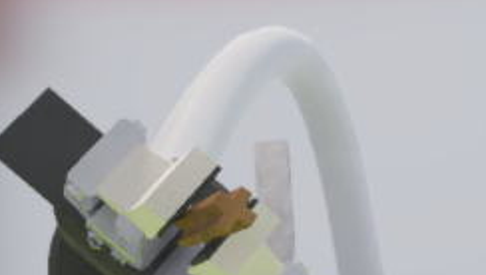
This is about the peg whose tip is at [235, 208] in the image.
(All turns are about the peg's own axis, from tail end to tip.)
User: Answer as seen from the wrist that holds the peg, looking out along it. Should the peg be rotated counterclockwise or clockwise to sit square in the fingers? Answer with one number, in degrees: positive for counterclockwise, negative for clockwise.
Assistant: 9
